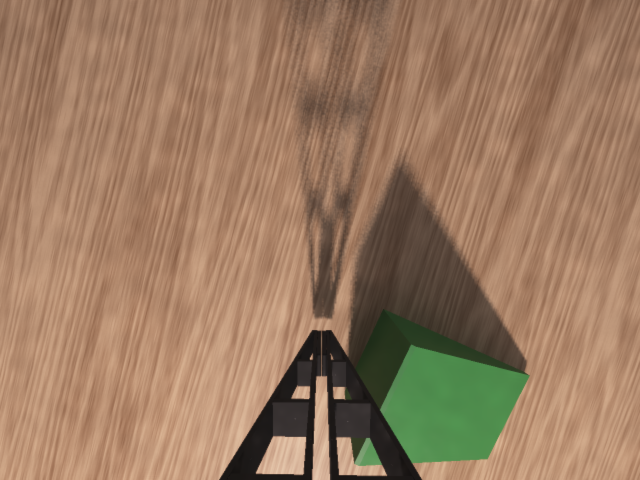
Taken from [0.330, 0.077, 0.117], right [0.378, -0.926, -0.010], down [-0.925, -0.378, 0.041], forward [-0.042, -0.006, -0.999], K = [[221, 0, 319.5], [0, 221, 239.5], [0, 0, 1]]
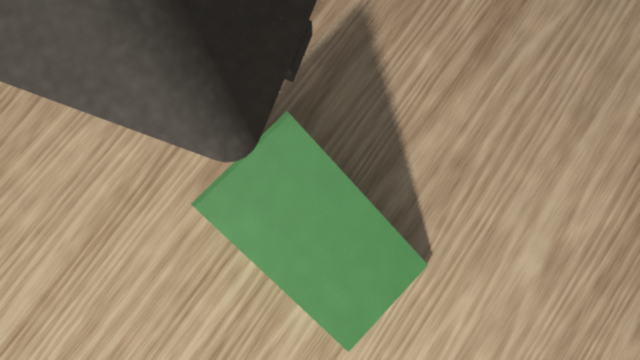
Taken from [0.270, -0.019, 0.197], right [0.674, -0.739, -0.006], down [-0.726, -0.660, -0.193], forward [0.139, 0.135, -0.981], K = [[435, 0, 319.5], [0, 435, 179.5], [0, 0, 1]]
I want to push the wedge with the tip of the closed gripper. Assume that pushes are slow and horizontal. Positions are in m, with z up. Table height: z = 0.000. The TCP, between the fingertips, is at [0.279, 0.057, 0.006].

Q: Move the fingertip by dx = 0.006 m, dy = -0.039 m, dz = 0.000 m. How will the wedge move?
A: It slides, and turns clockwise by about 10° (seen from above).

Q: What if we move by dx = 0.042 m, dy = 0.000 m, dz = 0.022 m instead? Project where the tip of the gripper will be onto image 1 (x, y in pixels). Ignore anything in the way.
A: [360, 271]
